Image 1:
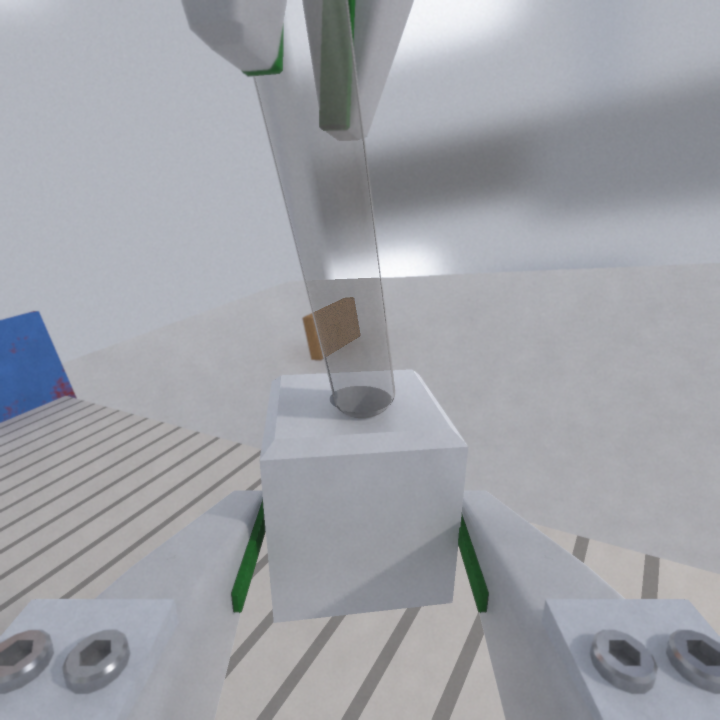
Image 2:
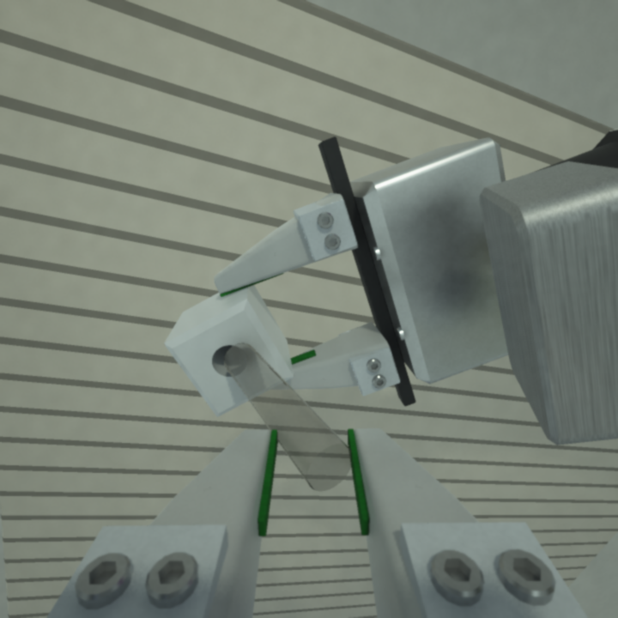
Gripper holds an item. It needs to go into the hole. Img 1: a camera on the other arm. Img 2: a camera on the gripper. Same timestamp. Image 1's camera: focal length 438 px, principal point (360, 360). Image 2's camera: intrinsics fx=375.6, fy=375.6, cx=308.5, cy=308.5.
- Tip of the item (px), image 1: (365, 397)
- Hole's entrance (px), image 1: (360, 398)
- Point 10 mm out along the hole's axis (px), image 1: (360, 352)
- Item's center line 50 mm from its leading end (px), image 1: (311, 108)
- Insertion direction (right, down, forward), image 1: [0.00, 0.94, 0.34]
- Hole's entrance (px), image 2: (229, 361)
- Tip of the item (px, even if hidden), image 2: (239, 357)
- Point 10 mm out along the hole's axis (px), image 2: (227, 373)
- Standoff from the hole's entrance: 2.1 mm
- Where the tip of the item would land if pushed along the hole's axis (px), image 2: (239, 355)
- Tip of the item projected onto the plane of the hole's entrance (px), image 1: (365, 407)

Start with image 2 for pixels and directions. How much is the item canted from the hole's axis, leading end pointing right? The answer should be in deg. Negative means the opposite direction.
-21.1

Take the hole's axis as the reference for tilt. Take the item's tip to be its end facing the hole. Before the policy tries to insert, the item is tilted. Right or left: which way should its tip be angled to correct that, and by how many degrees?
Right, 21.1 degrees

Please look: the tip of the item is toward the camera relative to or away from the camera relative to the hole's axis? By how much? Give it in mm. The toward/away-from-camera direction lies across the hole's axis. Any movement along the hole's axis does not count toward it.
Toward, 2.9 mm

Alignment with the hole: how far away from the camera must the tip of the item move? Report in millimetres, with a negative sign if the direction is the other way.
2.9

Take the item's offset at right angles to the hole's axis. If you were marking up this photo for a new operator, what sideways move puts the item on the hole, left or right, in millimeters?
Left, 3.2 mm

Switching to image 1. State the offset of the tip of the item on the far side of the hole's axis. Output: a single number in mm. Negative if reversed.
-4.2

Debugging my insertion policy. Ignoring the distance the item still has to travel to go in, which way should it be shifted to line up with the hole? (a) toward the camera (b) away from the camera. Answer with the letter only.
b
